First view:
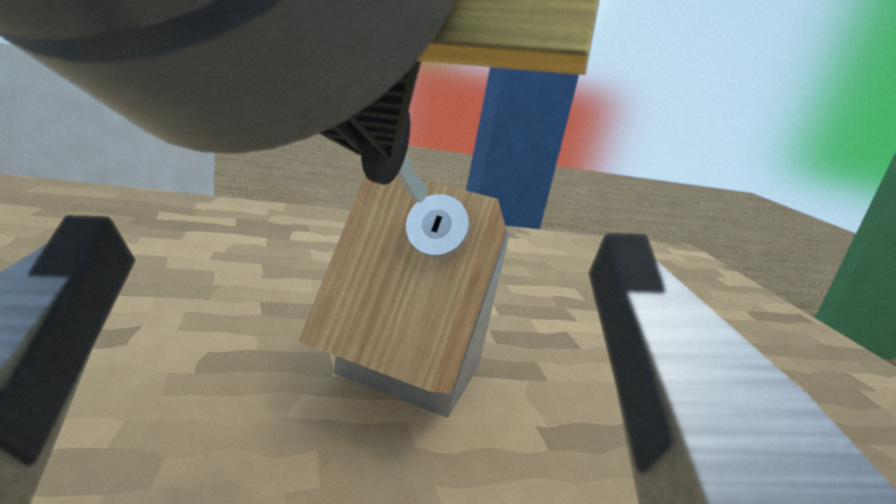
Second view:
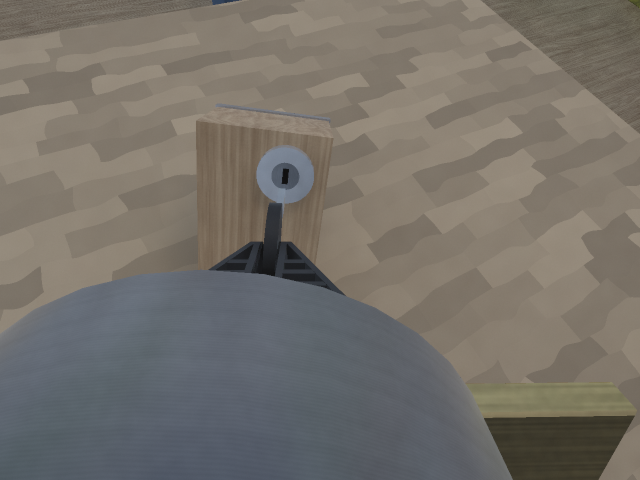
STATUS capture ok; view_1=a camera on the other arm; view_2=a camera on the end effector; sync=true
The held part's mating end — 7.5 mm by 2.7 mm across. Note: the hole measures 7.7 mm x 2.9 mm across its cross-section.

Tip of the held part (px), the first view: (422, 196)
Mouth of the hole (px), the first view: (436, 224)
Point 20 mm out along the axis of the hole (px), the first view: (426, 208)
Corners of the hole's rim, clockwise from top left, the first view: (436, 215), (442, 216), (436, 233), (430, 231)
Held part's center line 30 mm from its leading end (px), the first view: (401, 162)
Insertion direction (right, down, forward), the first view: [0.20, 0.26, 0.94]
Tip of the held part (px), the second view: (282, 194)
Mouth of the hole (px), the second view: (285, 176)
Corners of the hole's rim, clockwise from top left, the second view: (283, 168), (289, 169), (287, 184), (281, 183)
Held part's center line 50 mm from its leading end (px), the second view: (271, 253)
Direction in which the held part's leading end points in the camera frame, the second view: [-0.03, -0.45, 0.89]
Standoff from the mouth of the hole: 29.3 mm
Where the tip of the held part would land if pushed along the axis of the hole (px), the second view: (285, 173)
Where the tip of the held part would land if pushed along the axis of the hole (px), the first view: (438, 220)
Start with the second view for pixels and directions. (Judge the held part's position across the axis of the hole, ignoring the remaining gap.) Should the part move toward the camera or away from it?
away
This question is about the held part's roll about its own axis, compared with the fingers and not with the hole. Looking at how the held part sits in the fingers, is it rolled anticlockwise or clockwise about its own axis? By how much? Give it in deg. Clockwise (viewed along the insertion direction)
Clockwise, 5°
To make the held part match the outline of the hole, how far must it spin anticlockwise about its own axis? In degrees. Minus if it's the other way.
-2
